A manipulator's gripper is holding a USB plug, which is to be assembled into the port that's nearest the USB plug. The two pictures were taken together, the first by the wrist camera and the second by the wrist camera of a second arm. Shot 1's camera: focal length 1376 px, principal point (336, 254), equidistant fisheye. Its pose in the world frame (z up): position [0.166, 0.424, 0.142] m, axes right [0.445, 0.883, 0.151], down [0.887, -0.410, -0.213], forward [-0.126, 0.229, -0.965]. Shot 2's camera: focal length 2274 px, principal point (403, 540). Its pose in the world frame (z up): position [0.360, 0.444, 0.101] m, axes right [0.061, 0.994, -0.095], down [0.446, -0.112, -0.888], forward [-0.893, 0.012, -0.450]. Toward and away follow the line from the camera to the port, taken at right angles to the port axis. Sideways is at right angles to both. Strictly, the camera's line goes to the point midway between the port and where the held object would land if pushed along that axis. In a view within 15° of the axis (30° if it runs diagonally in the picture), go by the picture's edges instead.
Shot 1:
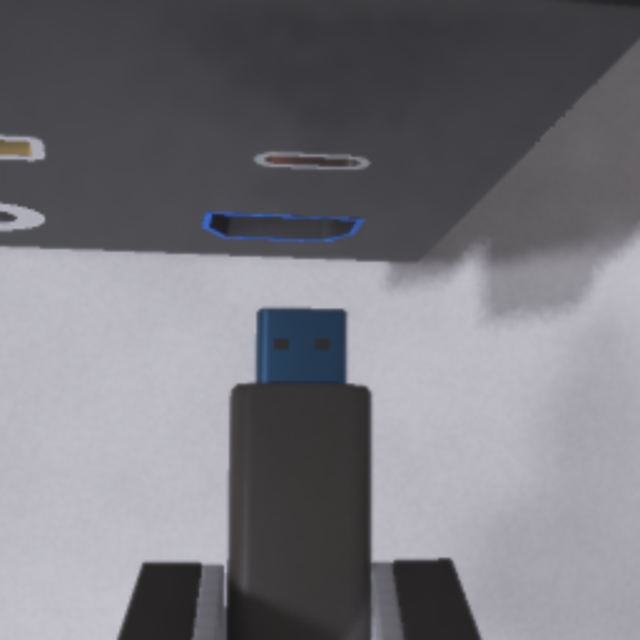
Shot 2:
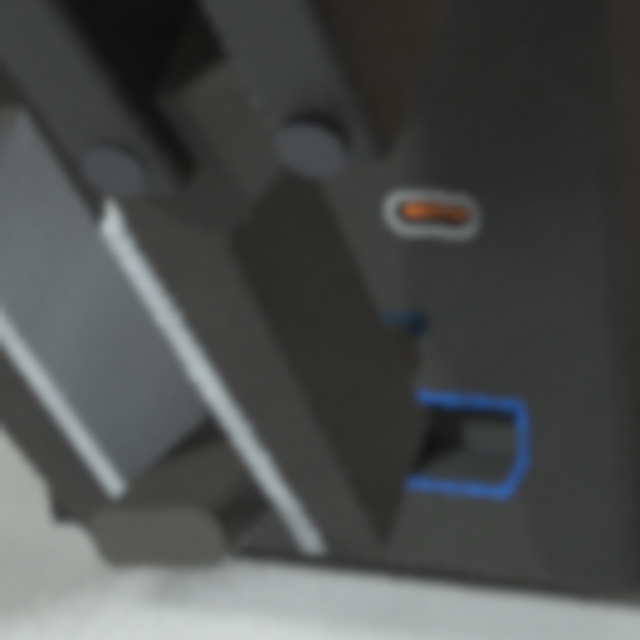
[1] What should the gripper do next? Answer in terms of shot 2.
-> Roll the USB plug 7° clockwise, as seen from its back end. Move the USB plug 5.3 mm up in the image and 4.4 mm towards the camera. Then guide it straight in.
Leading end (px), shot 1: (302, 310)
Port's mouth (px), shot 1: (312, 160)
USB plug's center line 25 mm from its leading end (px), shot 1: (299, 588)
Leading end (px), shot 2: (391, 323)
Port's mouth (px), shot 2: (432, 214)
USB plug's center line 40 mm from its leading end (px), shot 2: (197, 502)
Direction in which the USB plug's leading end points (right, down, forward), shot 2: [0.40, -0.45, 0.80]
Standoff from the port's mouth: 12.0 mm
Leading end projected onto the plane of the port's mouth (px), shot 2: (439, 279)
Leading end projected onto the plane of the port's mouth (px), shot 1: (303, 181)
